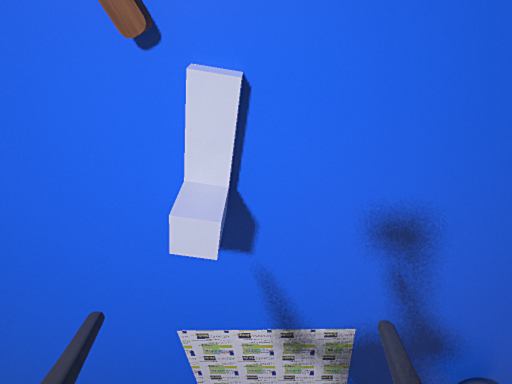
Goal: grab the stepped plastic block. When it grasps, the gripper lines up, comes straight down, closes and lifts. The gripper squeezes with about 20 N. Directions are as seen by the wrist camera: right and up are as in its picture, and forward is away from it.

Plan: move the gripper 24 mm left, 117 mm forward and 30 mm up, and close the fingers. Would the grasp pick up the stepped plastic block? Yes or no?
Yes

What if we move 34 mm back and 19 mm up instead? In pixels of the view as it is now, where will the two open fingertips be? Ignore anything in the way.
[40, 294] and [431, 306]

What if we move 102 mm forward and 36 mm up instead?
[174, 206] and [320, 209]

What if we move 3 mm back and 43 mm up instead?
[100, 201] and [381, 206]

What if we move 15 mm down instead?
[104, 355] and [378, 365]

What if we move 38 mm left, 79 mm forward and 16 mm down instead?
[104, 290] and [265, 294]

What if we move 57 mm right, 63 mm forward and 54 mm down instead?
[256, 365] and [435, 372]

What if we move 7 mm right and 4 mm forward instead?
[126, 310] and [391, 319]
